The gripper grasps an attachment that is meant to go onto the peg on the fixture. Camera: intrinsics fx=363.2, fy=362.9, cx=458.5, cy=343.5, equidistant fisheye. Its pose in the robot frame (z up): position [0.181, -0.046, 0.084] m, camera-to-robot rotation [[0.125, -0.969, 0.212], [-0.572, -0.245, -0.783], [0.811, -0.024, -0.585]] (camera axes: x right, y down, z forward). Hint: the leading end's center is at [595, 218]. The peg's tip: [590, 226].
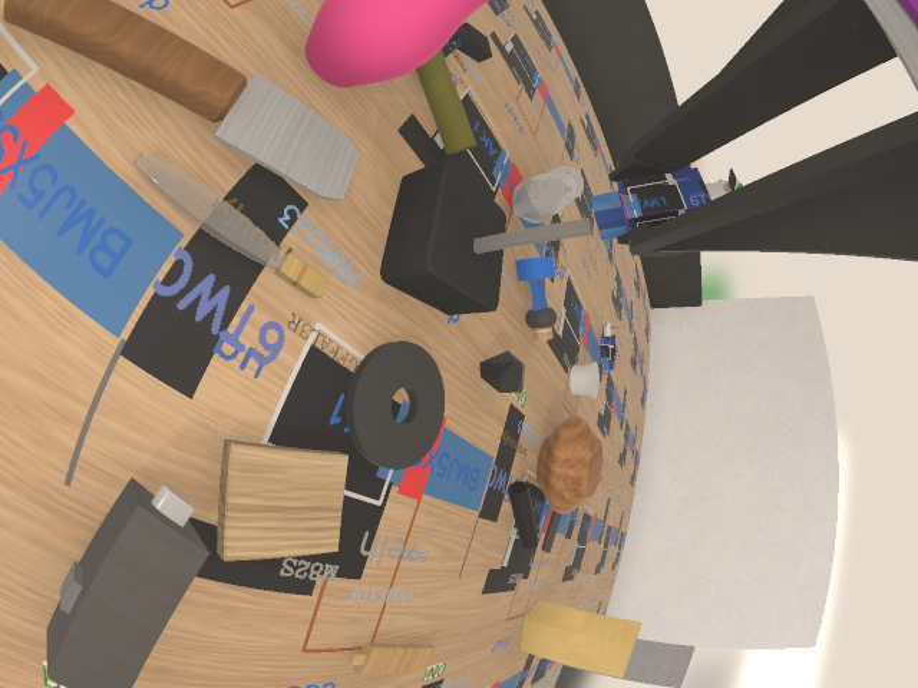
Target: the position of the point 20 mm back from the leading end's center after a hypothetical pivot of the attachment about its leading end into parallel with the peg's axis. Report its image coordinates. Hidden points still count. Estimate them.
[657, 210]
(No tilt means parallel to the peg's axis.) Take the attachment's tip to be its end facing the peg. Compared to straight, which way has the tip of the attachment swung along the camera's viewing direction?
Toward the camera
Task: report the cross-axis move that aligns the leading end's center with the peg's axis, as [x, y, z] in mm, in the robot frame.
[0.0, -4.2, 0.0]
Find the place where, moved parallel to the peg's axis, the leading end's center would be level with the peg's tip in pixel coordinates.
[587, 219]
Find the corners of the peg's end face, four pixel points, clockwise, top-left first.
[588, 216], [592, 222], [592, 236], [589, 230]
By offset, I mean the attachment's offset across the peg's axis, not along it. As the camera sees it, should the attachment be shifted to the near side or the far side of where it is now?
the far side
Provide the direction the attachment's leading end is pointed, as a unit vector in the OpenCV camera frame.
[-0.88, 0.13, 0.45]
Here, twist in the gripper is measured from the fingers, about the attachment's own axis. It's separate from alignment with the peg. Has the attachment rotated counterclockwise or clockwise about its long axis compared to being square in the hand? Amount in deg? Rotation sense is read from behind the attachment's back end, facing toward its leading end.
18 deg clockwise
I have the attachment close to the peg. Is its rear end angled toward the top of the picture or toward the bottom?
Top
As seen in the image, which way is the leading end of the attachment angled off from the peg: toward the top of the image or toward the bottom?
bottom
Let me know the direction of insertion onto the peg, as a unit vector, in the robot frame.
[0.00, 0.00, -1.00]
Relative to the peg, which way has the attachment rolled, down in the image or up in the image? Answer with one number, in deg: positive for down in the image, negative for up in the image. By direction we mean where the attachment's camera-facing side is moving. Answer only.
-3
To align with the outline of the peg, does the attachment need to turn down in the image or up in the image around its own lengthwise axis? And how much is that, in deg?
3 deg down
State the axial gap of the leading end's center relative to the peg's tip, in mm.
3
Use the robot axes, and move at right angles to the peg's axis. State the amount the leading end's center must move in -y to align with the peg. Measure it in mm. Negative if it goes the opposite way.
+4
